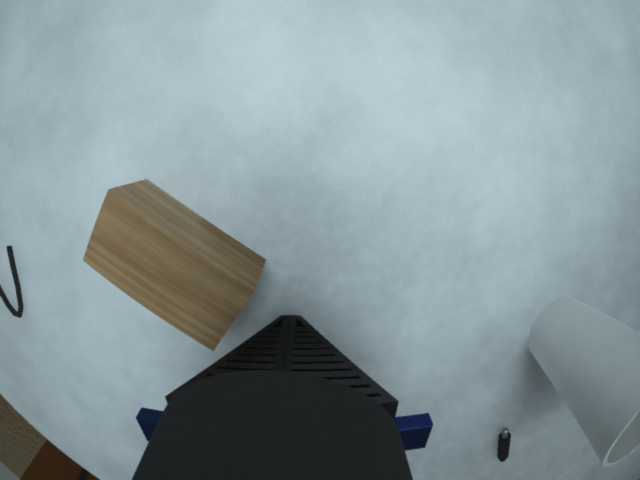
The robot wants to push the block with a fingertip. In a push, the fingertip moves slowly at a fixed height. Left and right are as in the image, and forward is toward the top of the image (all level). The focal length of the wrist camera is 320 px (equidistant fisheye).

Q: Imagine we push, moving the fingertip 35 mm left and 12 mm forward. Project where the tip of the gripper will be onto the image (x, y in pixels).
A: (218, 298)

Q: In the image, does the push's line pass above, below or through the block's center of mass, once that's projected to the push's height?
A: Below it

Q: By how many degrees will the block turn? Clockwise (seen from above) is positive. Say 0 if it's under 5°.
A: 19
